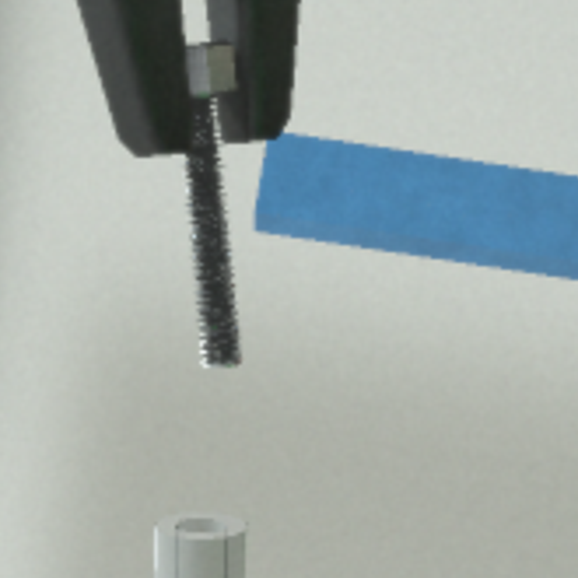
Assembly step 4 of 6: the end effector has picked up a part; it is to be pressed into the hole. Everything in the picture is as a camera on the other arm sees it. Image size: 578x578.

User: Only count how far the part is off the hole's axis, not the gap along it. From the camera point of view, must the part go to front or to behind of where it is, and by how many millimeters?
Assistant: To front, 1.5 mm

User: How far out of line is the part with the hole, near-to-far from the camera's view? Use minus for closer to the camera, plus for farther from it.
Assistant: +1.5 mm

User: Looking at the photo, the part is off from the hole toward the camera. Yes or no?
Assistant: No

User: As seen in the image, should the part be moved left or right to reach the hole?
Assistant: Left

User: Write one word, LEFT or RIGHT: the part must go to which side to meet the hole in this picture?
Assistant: LEFT

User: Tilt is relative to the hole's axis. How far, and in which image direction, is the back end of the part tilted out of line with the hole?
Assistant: 6° to the left

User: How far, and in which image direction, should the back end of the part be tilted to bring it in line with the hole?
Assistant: 6° to the right

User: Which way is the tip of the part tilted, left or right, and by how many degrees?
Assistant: Right, 6 degrees
